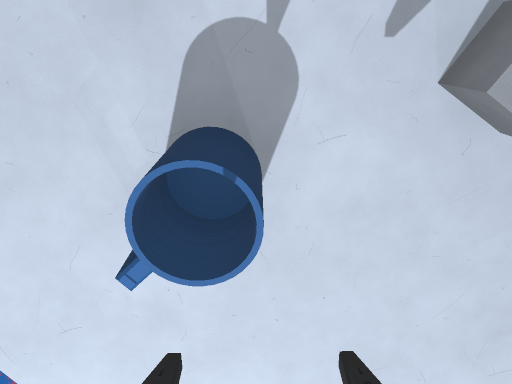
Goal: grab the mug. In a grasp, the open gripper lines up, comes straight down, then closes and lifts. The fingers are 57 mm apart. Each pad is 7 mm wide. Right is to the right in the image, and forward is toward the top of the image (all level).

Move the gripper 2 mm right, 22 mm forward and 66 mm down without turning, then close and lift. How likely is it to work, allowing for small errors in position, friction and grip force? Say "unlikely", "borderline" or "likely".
borderline

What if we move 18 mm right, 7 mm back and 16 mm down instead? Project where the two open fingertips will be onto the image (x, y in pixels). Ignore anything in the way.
(234, 343) and (373, 342)

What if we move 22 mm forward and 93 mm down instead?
(208, 206) and (309, 205)

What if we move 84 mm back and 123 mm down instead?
(219, 325) and (297, 324)

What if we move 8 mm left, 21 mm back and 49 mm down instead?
(185, 319) and (299, 318)

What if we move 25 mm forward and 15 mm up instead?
(167, 333) and (354, 331)

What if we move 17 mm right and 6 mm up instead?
(227, 373) and (390, 371)

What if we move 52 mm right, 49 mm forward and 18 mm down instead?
(324, 215) and (482, 213)
